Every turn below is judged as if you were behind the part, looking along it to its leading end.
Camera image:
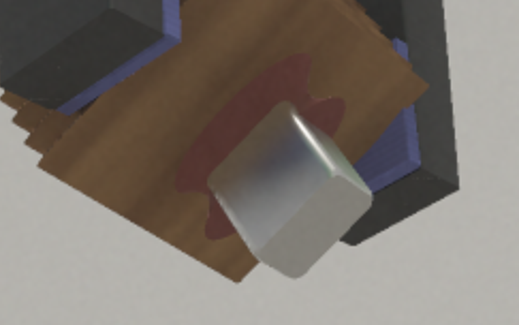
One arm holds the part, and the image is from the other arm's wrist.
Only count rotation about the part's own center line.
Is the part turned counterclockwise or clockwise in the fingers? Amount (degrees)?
8° counterclockwise

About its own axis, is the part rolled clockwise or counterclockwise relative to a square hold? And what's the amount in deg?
8° counterclockwise
